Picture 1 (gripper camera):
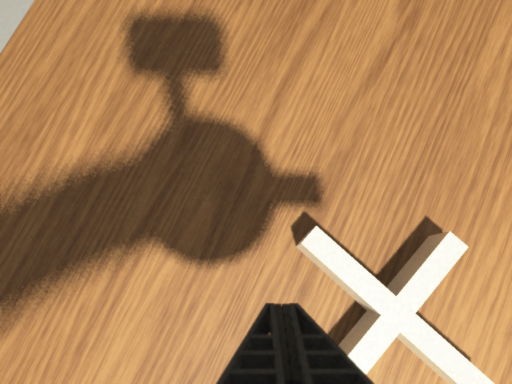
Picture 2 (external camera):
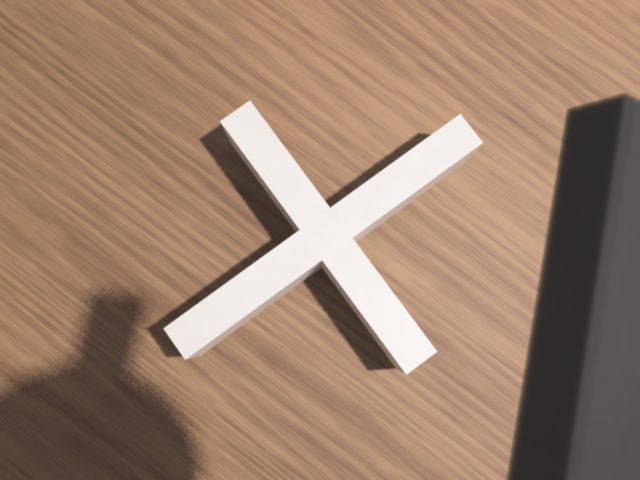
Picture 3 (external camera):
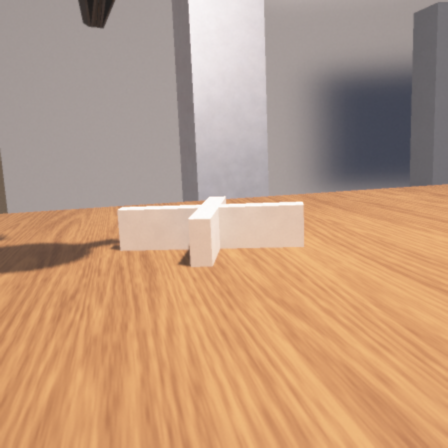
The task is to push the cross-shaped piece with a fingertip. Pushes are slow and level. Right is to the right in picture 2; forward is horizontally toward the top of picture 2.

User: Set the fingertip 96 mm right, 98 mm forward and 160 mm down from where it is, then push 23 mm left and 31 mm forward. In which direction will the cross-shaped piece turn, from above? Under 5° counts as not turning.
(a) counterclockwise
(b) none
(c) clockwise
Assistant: a
